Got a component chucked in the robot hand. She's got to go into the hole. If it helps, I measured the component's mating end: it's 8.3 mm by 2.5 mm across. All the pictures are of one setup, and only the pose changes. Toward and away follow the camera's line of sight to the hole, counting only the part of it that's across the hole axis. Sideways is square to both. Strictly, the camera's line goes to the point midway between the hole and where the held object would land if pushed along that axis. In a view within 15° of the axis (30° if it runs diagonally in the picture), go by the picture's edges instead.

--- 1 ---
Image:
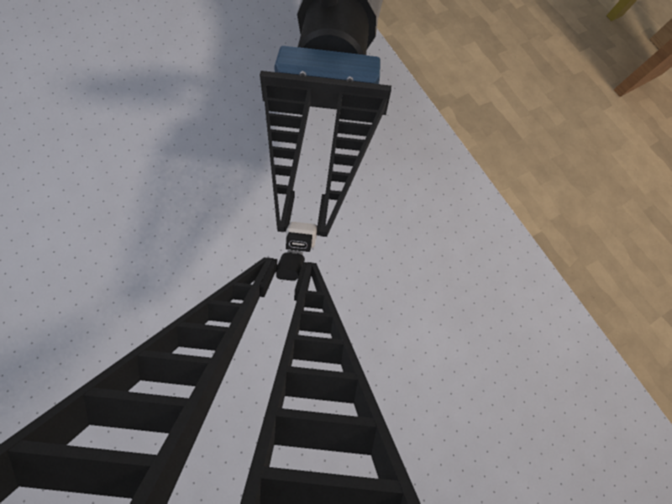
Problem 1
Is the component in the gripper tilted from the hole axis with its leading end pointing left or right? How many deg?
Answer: 0°

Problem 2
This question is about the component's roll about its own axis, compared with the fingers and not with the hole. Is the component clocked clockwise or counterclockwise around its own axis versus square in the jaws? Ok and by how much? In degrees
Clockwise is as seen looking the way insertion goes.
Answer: 0°

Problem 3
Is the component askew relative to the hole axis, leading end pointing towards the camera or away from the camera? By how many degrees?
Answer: 0°

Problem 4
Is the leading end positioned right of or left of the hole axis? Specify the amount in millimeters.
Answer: 0 mm
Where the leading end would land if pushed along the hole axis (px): (298,244)

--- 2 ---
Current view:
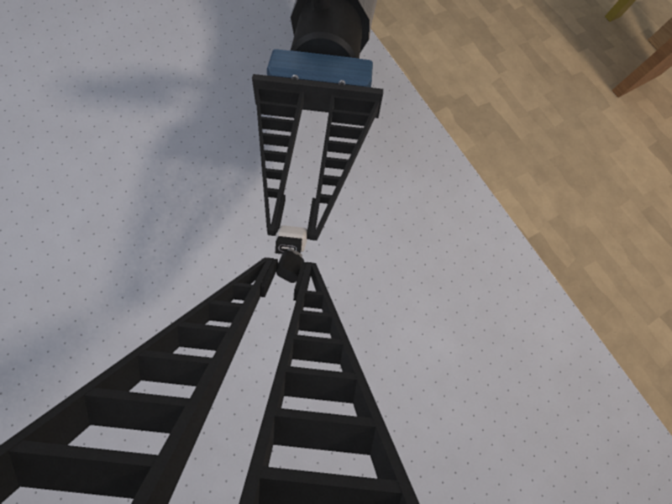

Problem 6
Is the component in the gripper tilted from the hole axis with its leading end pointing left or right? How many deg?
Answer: 0°

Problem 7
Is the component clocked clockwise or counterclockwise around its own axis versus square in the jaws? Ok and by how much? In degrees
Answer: Clockwise, 25°

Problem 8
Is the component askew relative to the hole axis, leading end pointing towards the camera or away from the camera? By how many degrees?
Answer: 0°

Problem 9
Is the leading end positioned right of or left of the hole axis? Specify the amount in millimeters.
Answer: Right, 4 mm
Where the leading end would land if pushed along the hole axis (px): (298,244)

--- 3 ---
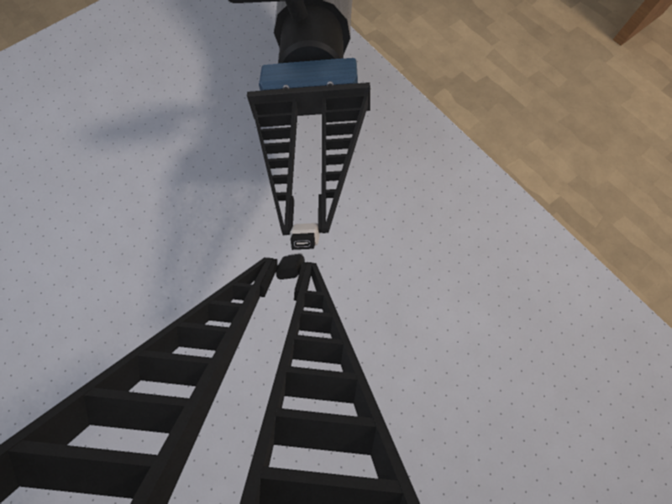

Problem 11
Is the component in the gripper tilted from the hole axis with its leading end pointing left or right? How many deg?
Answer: Right, 2°

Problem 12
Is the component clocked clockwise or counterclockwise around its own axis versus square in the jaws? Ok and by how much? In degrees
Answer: Counterclockwise, 14°

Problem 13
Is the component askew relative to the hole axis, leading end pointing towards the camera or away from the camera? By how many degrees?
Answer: Away, 5°

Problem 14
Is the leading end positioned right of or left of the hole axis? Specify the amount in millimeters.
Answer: Left, 1 mm
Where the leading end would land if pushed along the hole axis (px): (301,237)

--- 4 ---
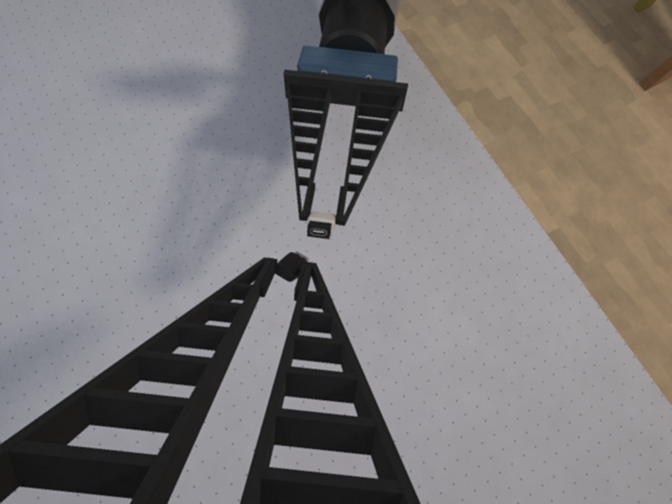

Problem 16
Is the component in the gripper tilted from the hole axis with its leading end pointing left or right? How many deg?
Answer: Right, 9°

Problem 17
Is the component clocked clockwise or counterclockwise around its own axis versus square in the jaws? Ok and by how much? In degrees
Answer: Clockwise, 22°

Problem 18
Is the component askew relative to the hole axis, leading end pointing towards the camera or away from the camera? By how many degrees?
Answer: Away, 3°

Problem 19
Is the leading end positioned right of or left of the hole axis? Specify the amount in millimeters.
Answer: Left, 4 mm
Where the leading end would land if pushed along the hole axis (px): (310,234)

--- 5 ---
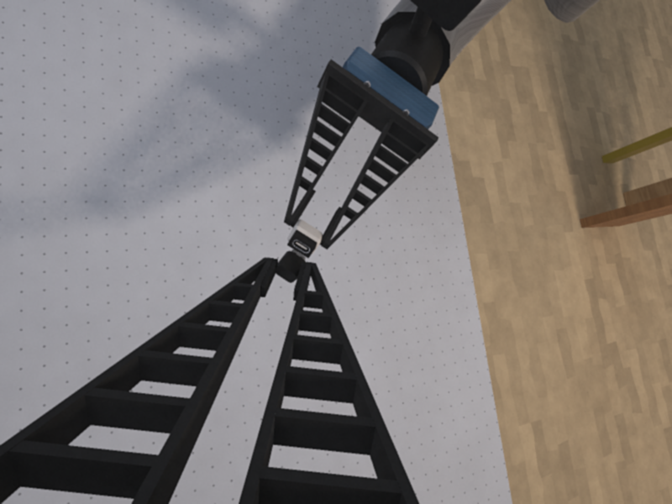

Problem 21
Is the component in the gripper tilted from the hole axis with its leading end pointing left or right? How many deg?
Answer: Right, 4°

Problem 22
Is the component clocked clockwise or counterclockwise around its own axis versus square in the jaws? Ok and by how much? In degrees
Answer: Clockwise, 28°

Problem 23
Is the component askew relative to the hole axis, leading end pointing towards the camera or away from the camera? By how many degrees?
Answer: Away, 1°
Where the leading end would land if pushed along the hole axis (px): (300,250)

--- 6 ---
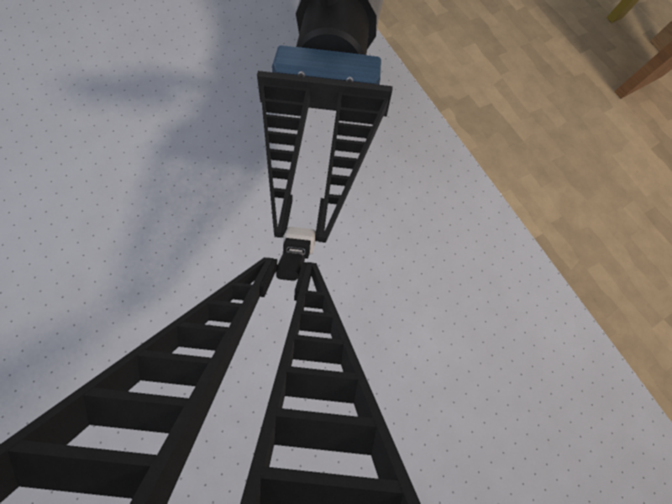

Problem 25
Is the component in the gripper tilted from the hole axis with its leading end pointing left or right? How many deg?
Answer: 0°

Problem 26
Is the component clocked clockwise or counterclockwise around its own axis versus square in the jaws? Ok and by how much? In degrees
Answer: 0°

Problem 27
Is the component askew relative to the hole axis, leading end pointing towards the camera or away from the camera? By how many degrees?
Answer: 0°

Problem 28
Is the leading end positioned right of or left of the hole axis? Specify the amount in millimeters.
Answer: 0 mm
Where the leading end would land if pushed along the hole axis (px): (296,250)

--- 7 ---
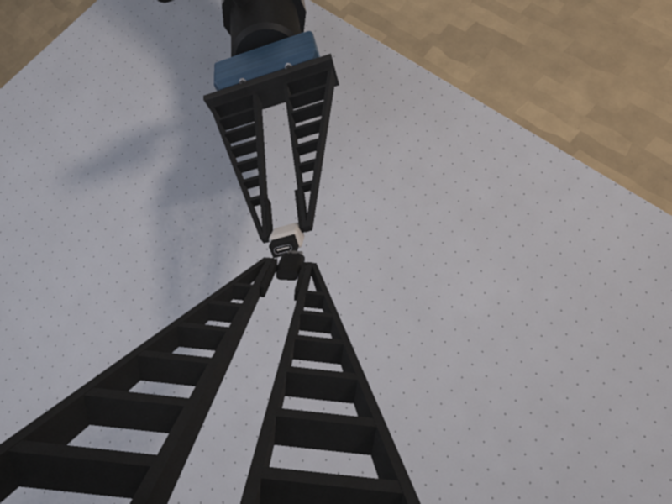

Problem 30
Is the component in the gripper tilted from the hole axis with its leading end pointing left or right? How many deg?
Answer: Right, 2°

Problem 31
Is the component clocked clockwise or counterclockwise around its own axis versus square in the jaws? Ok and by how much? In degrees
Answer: Counterclockwise, 4°

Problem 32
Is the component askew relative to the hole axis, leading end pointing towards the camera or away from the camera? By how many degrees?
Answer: Away, 2°

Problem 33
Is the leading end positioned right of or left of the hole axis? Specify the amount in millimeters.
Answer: Right, 7 mm
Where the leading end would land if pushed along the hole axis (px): (296,249)

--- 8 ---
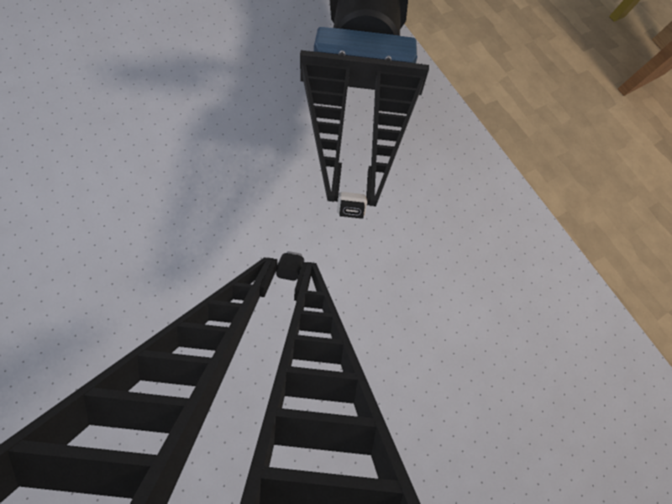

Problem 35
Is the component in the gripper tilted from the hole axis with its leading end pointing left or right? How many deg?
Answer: 0°

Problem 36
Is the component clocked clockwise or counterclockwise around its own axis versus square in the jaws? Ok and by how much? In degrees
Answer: Clockwise, 5°

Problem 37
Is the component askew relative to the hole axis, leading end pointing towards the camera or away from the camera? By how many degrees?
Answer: Away, 2°

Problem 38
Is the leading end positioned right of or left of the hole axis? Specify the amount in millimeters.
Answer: Left, 25 mm
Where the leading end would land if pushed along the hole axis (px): (300,239)
